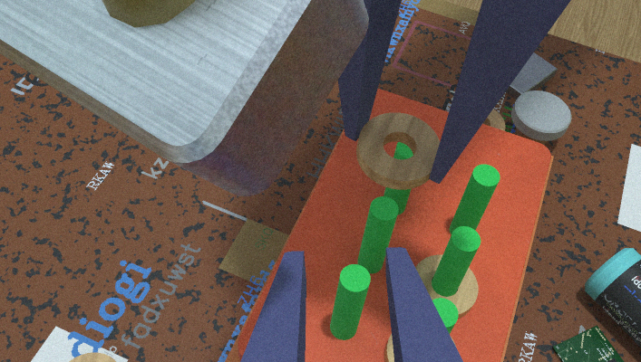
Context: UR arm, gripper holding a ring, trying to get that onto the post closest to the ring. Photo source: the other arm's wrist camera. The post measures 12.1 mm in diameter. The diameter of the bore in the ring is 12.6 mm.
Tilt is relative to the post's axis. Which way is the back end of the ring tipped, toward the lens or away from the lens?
Toward the lens
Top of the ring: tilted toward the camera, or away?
Toward
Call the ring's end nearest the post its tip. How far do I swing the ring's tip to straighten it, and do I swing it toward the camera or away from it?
3°, toward the camera
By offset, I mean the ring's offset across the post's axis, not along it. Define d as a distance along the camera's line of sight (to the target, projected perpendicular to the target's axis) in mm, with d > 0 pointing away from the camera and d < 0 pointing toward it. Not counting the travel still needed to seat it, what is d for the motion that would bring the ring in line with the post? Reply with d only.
1.9
